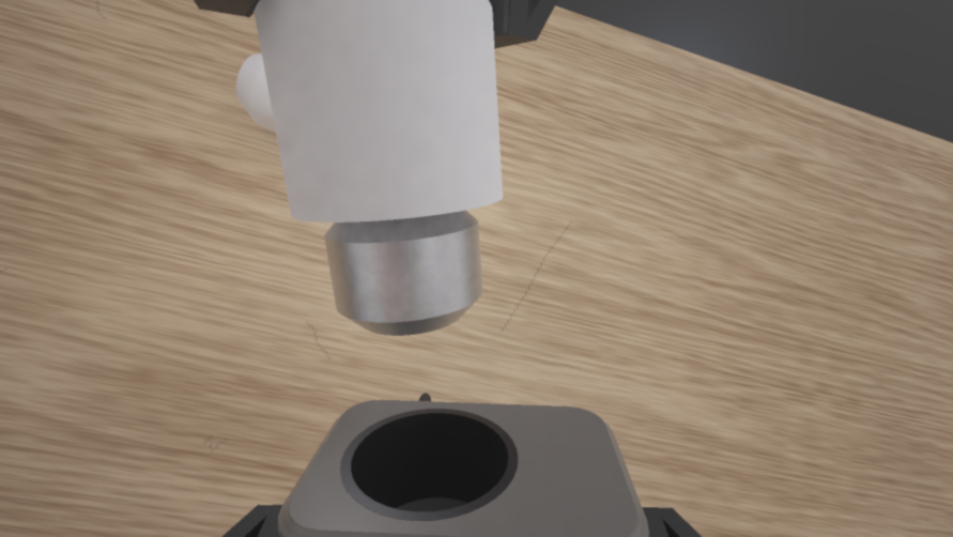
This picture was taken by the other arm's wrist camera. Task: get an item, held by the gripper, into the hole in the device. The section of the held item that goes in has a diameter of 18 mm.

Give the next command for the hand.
Tilt the item's back end 5° right, pivoting on its tip. Shift the item 0.18 cm right and 0.71 cm toward the camera. Then push it straight in.
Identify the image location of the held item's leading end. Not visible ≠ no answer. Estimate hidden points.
(413, 315)
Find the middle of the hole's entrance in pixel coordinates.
(431, 455)
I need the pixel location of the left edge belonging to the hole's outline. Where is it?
(351, 460)
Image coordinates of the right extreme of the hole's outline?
(507, 449)
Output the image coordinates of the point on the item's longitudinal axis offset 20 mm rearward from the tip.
(394, 151)
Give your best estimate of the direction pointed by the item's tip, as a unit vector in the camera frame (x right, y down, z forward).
[0.07, 0.96, 0.28]
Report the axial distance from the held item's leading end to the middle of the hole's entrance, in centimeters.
1.52
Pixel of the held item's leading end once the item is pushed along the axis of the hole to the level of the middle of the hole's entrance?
(416, 423)
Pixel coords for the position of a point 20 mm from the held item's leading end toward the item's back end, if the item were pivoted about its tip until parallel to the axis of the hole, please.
(409, 150)
